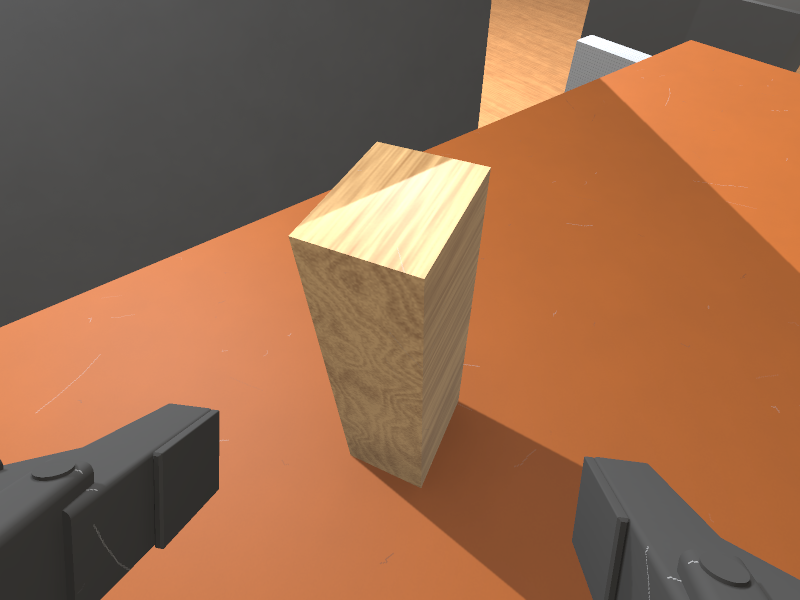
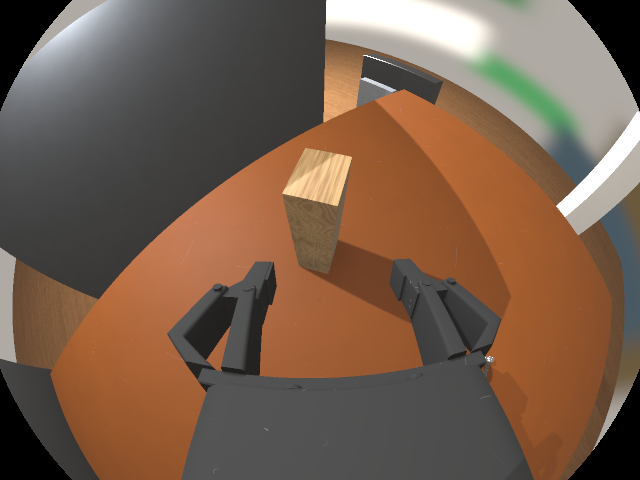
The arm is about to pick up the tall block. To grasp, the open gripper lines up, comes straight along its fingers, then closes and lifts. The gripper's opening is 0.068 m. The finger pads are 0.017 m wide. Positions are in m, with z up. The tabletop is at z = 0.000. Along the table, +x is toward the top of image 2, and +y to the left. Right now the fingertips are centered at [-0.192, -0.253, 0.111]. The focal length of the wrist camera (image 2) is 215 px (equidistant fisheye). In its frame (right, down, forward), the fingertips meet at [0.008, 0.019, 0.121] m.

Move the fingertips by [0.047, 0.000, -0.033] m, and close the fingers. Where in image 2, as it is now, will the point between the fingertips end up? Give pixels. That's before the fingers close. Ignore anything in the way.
[330, 230]

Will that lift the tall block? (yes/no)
yes

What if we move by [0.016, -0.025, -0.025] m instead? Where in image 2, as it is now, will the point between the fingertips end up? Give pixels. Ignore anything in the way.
[365, 262]

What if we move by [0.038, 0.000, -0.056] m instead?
[328, 251]
